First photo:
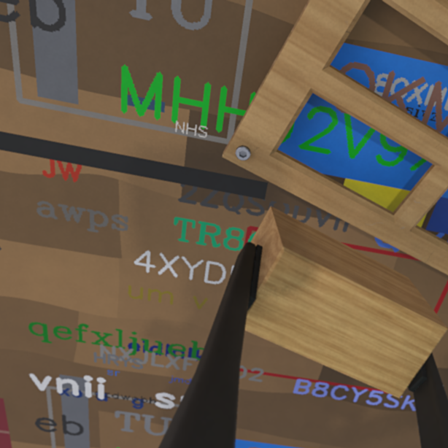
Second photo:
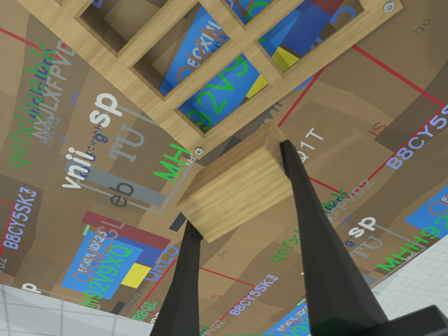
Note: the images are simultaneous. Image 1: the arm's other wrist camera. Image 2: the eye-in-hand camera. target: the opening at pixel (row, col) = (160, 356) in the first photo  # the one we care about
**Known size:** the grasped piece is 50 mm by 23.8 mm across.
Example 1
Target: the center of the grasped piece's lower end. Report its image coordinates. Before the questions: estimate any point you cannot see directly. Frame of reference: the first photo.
(322, 274)
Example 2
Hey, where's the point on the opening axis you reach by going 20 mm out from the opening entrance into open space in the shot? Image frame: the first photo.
(359, 190)
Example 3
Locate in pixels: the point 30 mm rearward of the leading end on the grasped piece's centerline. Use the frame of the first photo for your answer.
(340, 315)
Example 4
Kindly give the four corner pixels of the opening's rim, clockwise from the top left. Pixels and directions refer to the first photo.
(312, 94), (435, 167), (394, 217), (275, 153)
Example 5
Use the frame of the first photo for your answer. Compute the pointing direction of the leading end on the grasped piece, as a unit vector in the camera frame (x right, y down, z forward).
[-0.13, -0.39, 0.91]
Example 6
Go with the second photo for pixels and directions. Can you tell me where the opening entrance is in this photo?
(222, 98)
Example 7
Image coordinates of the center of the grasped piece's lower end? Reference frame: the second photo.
(247, 164)
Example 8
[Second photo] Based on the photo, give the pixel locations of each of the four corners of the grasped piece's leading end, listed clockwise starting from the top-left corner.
(199, 172), (272, 120), (299, 156), (225, 202)
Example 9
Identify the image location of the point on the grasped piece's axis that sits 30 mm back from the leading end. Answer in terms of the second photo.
(237, 190)
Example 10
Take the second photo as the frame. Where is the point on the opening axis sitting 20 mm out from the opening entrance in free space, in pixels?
(222, 114)
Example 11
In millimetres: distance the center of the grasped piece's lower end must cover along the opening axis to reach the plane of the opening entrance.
43.1 mm
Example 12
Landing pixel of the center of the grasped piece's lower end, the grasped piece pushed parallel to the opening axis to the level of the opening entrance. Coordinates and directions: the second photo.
(241, 122)
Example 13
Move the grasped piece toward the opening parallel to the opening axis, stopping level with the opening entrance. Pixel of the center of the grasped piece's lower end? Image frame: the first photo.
(321, 201)
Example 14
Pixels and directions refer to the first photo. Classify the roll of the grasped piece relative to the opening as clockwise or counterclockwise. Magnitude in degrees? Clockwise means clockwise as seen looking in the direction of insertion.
0.0 deg
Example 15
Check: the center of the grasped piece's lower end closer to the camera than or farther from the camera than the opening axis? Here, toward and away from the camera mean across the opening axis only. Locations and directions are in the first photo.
Farther
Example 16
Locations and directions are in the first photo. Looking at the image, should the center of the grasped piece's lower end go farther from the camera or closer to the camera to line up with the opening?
Closer
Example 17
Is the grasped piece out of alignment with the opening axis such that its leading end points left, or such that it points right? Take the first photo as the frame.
Left
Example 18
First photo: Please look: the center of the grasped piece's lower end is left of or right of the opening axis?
Left
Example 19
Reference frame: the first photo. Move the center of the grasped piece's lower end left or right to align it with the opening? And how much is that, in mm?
Right, 13.4 mm
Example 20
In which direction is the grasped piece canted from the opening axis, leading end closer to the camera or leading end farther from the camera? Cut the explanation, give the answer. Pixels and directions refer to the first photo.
Farther
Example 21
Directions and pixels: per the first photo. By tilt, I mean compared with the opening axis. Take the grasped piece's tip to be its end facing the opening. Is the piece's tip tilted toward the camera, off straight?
No.
